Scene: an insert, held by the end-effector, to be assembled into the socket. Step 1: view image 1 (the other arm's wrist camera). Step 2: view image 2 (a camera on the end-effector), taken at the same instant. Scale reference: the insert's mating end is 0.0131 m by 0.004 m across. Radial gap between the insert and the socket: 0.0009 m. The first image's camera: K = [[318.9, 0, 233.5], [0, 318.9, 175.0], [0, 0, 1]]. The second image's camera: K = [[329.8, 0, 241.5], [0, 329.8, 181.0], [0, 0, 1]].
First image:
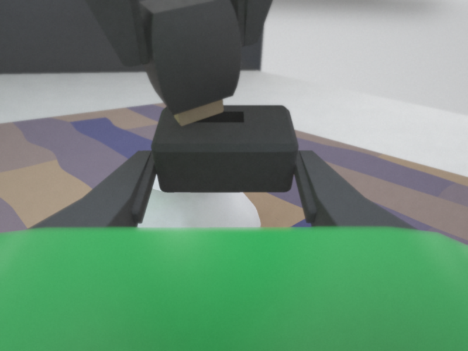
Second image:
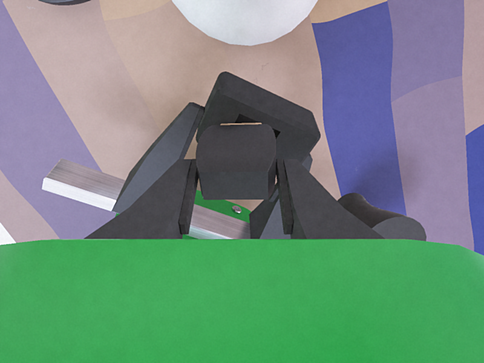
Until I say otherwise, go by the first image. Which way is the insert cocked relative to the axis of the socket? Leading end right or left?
Right
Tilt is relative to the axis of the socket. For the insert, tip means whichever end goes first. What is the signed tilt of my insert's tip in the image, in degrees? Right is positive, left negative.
2.7°
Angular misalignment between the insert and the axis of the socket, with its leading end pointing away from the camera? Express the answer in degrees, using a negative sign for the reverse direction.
2.0
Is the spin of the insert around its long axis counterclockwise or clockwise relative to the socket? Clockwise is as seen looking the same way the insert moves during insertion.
Counterclockwise
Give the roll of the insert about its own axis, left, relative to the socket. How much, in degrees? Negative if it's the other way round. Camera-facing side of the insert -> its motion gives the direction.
-28.9
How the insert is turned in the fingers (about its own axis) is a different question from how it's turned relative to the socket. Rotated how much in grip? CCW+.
+3.1°
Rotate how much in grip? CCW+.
-3.1°
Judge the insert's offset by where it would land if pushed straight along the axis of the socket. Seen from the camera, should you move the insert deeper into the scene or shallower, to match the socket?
Deeper
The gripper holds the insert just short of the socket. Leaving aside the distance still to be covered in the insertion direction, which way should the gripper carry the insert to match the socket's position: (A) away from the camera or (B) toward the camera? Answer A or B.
A
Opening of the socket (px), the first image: [217, 116]
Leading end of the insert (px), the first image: [199, 115]
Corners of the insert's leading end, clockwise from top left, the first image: [176, 119], [216, 105], [222, 112], [181, 126]
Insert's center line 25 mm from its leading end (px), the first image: [186, 20]
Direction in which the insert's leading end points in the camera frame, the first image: [0.04, 0.71, 0.70]
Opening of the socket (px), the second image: [256, 130]
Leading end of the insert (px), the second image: [241, 128]
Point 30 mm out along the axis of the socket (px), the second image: [260, 188]
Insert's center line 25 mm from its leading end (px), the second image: [235, 176]
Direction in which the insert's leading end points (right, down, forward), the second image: [0.06, -0.62, 0.78]
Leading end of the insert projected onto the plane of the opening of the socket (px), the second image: [241, 126]
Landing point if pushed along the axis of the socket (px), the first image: [199, 118]
